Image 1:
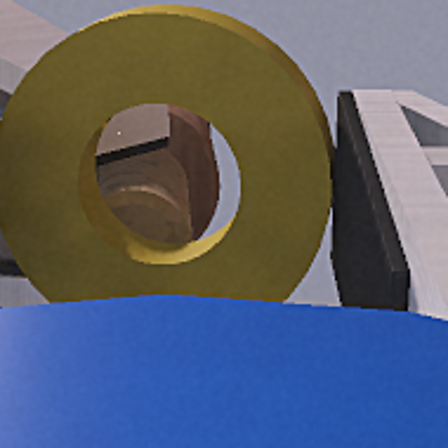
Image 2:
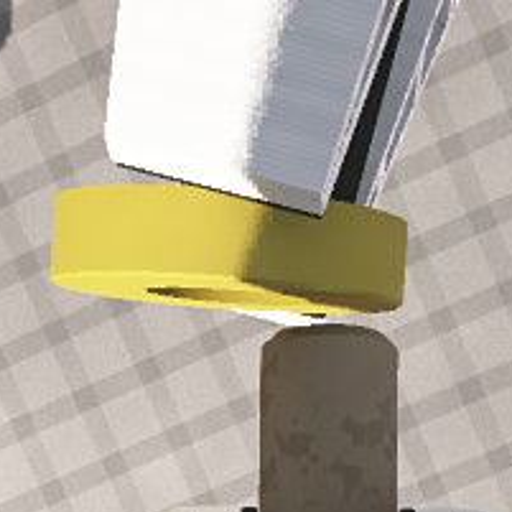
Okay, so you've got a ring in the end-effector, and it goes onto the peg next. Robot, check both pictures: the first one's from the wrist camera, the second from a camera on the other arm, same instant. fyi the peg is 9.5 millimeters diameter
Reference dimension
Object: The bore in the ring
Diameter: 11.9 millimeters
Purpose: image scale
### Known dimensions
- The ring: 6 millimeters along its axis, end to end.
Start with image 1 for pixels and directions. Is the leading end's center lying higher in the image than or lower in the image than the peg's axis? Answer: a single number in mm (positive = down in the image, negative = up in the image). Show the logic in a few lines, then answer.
Leading end at (172, 167), peg at (133, 251)
Gap along the axis ≈ 3.5 mm
Pushed straight on, it lands at (171, 160)
Its miss has a component of 90.4 px up in the image
Scale that way ≈ 12.59 px/mm
Offset = 90.4 / 12.59 = 7.2 mm
Answer: -7.2
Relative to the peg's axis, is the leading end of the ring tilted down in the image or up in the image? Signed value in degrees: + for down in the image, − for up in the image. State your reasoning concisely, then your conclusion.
Leading end at (172, 167)
10 mm back along its center line: (147, 198)
If it were straight, that would be at (172, 190)
The difference has a component of 8.0 px down in the image
At about 14.27 px/mm, that's 8.0 / 14.27 = 0.6 mm
Its back end leans asin(0.6 / 10) = 3° that way, so its leading end points up in the image
Answer: -3
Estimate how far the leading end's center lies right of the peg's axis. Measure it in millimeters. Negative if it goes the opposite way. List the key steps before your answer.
Leading end at (172, 167), peg at (133, 251)
Gap along the axis ≈ 3.5 mm
Pushed straight on, it lands at (171, 160)
Its miss has a component of 39.2 px right
Scale that way ≈ 12.81 px/mm
Offset = 39.2 / 12.81 = 3.1 mm
Answer: +3.1
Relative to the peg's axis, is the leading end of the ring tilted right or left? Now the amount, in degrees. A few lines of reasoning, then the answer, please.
Leading end at (172, 167)
10 mm back along its center line: (147, 198)
If it were straight, that would be at (172, 190)
The difference has a component of 25.1 px left
At about 14.5 px/mm, that's 25.1 / 14.5 = 1.7 mm
Its back end leans asin(1.7 / 10) = 10° that way, so its leading end points right
Answer: Right, 10 degrees
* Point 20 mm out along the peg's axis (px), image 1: (127, 316)
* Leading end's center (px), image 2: (228, 296)
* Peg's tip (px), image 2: (329, 336)
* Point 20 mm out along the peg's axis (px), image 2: (331, 55)
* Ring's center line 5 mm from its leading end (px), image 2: (232, 225)
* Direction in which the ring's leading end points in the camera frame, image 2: [-0.07, 0.99, 0.09]
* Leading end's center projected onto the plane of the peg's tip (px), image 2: (227, 345)
